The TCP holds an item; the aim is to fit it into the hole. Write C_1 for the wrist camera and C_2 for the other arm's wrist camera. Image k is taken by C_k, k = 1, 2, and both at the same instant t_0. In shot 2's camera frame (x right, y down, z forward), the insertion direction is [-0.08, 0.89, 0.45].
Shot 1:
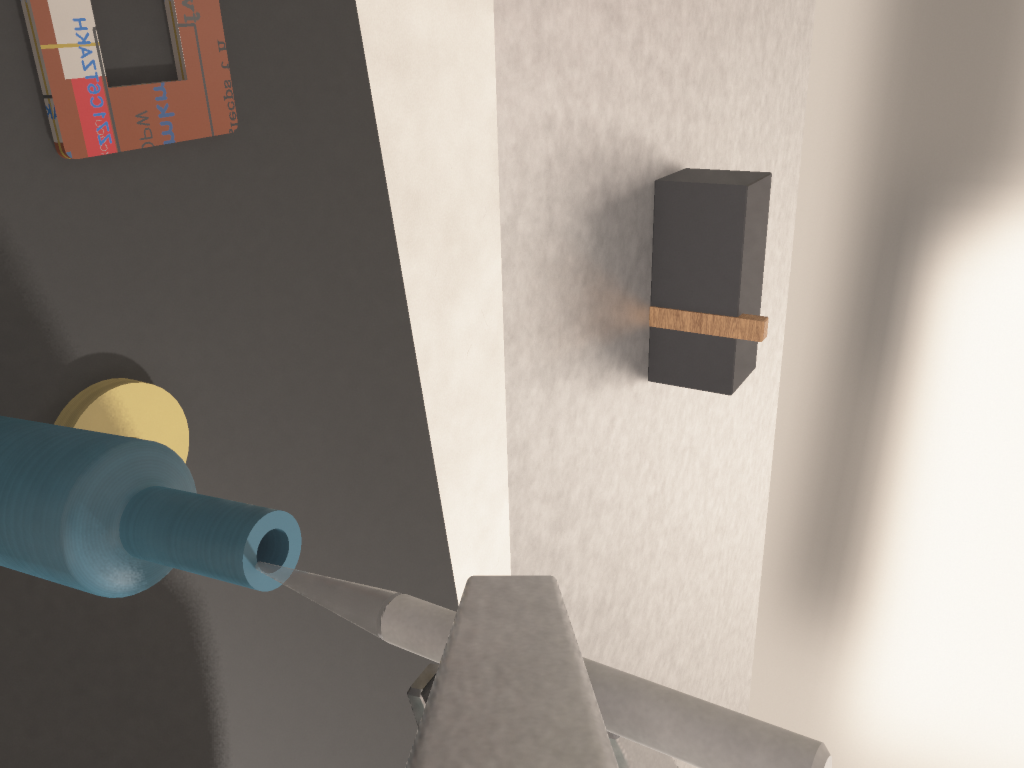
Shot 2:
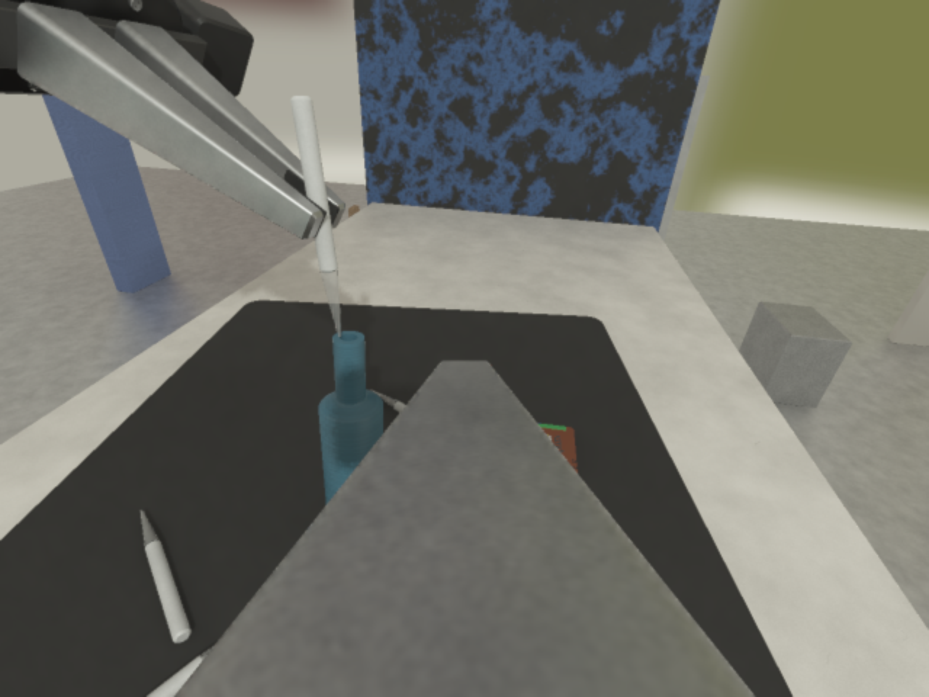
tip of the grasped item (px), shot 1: (258, 565)
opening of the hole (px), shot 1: (273, 550)
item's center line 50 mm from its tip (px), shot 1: (510, 661)
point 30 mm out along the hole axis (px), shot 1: (421, 585)
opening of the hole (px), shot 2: (348, 337)
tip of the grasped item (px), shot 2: (339, 336)
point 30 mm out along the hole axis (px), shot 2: (345, 270)
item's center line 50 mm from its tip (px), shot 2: (320, 218)
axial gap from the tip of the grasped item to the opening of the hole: 0 mm
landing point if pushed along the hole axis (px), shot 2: (339, 336)
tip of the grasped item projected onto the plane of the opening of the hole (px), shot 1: (257, 565)
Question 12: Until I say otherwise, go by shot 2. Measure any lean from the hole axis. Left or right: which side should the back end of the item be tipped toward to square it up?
Right
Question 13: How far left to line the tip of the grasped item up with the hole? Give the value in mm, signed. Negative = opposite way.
-4
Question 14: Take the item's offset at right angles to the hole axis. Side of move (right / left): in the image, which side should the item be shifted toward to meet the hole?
Right
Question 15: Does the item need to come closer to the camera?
Yes.
